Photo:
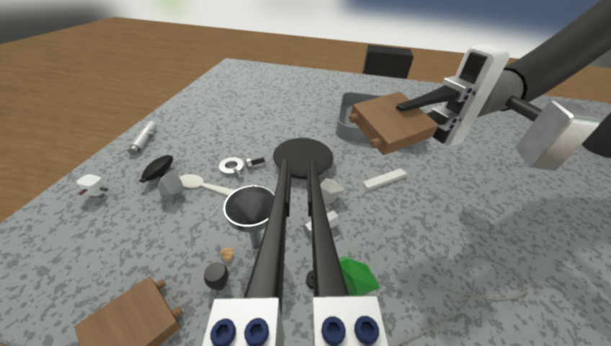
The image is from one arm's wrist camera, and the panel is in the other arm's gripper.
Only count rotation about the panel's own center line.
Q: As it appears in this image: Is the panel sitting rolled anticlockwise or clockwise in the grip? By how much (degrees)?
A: clockwise, 11°
